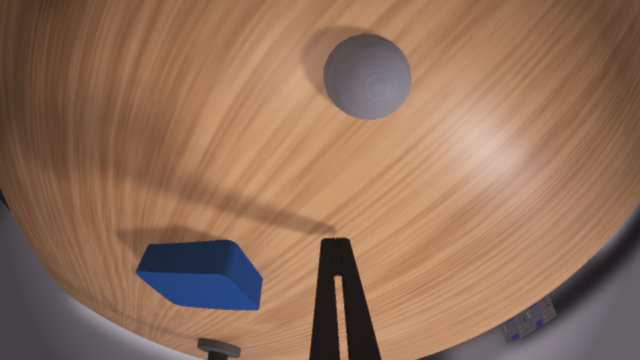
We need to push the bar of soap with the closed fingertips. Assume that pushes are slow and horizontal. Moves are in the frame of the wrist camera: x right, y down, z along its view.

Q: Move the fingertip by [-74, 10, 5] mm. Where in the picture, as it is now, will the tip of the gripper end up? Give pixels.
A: [220, 249]

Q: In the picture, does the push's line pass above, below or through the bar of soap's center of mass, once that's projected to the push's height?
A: Above it

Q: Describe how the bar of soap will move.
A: It slides, and turns counterclockwise by about 10° (seen from above).
